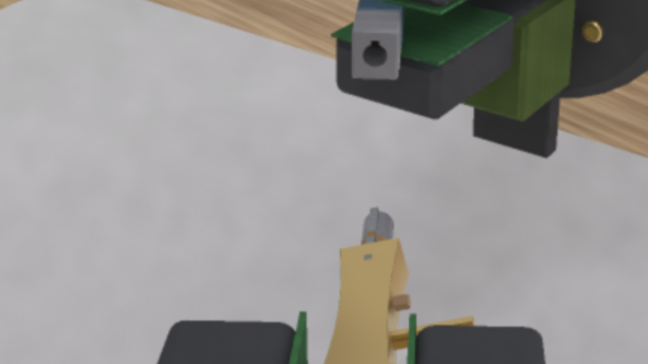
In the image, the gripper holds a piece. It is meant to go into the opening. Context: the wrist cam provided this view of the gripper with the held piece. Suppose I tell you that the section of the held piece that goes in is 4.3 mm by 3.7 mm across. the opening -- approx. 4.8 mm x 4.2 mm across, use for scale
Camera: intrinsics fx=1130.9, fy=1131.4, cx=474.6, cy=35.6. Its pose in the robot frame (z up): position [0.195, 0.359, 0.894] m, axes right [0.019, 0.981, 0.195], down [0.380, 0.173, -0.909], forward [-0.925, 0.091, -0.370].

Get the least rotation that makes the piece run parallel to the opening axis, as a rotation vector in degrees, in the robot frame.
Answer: [0, 0, 0]
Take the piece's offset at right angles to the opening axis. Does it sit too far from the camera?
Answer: No.
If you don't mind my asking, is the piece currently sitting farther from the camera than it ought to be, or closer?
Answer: closer
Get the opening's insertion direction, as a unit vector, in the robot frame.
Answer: [-1.00, 0.00, 0.00]
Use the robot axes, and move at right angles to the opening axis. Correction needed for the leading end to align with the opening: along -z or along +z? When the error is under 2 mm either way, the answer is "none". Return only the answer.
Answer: -z
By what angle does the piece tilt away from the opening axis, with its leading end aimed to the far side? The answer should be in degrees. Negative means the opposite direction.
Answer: 0
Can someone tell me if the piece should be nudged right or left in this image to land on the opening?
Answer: It should be nudged left.
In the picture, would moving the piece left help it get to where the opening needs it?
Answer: Yes
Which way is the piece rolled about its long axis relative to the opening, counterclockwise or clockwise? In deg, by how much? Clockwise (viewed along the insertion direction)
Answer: Counterclockwise, 14 degrees
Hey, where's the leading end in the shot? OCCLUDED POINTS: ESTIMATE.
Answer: [378, 223]
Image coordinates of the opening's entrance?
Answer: [374, 55]
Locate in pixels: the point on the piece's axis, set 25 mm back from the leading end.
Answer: [364, 353]
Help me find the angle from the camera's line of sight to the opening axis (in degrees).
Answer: 24 degrees
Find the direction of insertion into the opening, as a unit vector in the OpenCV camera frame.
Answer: [-0.02, -0.38, 0.92]
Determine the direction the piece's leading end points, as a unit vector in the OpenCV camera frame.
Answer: [-0.02, -0.38, 0.92]
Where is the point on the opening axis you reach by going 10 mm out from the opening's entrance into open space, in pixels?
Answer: [371, 80]
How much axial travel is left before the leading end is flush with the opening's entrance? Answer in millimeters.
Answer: 56.6 mm
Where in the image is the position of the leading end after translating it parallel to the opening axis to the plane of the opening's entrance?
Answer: [399, 44]
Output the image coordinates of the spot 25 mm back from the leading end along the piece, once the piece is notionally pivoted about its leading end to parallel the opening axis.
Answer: [364, 353]
